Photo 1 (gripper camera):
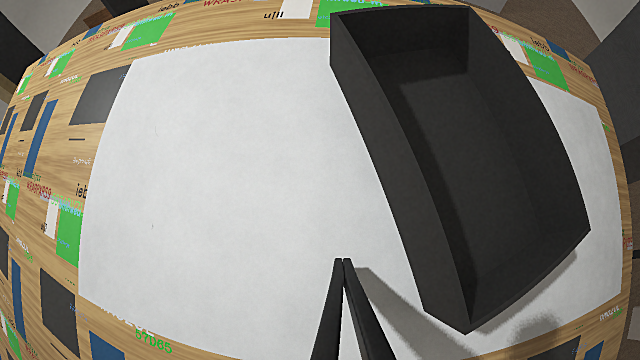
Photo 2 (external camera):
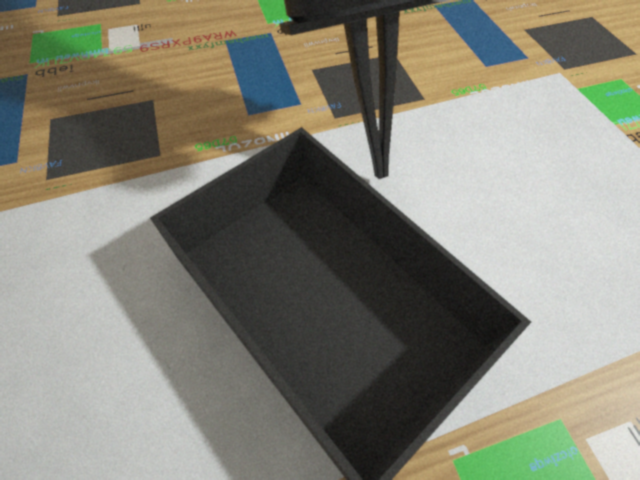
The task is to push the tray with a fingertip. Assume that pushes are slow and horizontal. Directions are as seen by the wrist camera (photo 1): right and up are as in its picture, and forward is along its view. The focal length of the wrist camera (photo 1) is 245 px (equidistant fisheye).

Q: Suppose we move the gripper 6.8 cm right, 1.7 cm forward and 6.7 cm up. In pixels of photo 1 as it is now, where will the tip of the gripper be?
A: (438, 155)

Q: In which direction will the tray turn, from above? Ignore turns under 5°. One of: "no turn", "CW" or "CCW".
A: no turn
